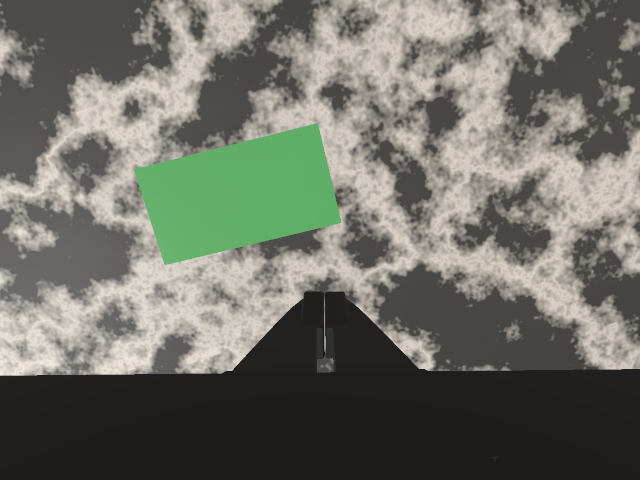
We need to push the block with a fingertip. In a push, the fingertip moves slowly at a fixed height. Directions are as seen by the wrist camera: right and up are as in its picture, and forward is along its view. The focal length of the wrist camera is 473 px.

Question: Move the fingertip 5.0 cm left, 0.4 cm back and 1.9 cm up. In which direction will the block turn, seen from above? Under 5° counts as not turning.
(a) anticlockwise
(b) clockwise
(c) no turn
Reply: b

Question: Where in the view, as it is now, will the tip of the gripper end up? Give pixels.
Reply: (172, 249)

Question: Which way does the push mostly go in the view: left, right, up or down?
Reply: left
